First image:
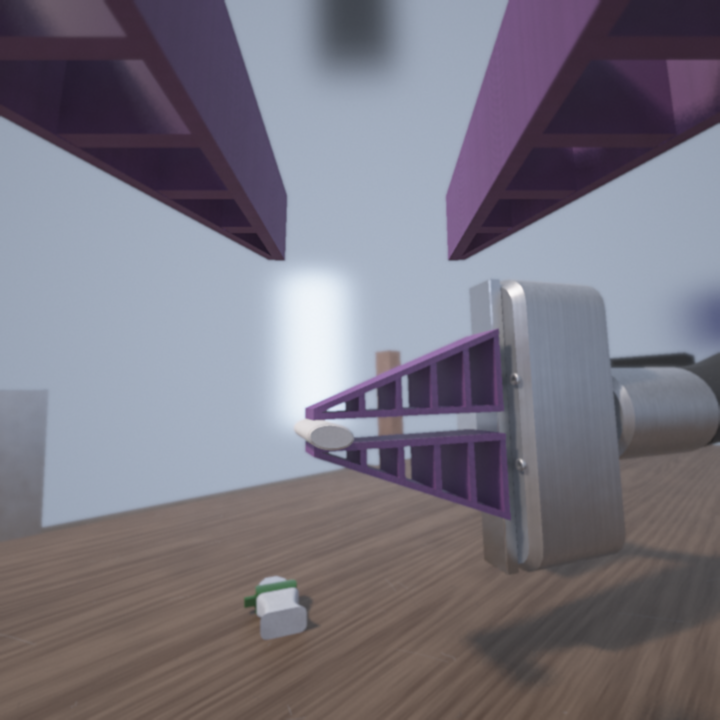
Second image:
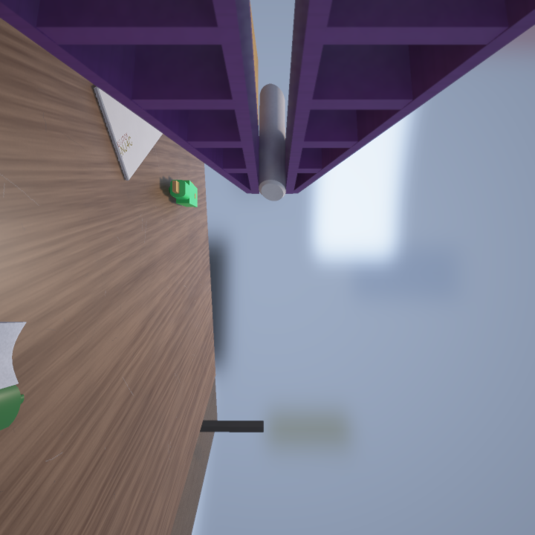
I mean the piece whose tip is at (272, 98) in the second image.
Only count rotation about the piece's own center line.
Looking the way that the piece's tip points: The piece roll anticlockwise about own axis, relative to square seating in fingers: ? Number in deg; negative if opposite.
7
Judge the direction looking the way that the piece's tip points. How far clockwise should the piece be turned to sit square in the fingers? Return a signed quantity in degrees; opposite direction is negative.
7
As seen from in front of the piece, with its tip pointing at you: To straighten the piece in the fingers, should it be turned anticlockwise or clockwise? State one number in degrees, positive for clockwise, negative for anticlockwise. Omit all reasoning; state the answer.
-7
